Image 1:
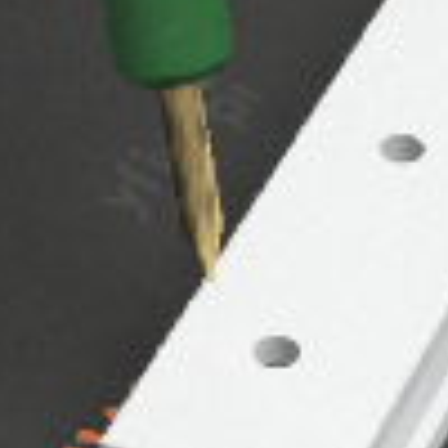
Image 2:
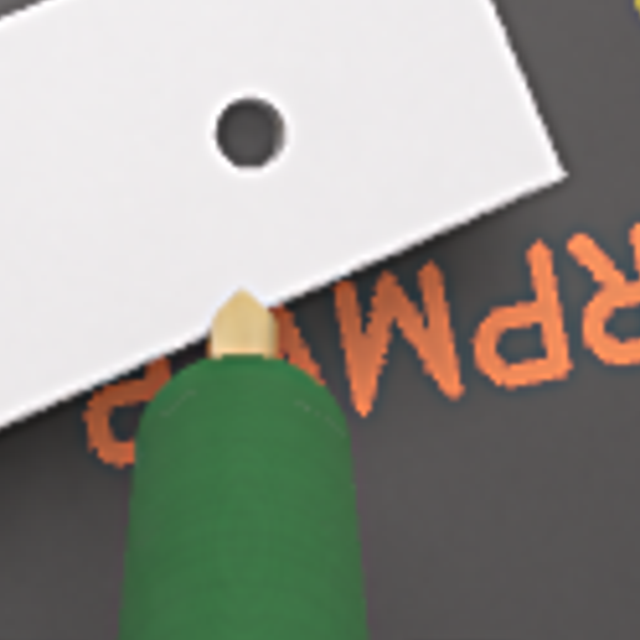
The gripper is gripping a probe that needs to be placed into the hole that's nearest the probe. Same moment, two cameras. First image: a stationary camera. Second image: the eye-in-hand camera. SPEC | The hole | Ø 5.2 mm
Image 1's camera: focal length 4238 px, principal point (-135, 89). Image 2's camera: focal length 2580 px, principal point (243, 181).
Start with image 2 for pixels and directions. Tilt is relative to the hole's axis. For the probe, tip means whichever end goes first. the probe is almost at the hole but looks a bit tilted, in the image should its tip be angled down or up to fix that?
its tip should be angled down.
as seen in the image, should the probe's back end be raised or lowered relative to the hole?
it should be raised.
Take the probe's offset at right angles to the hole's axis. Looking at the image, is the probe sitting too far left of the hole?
Yes
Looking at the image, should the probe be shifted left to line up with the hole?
No
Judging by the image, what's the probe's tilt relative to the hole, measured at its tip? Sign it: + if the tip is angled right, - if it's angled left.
8.2°
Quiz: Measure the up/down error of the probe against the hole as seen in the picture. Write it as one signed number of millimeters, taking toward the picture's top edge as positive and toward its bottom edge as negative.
-11 mm
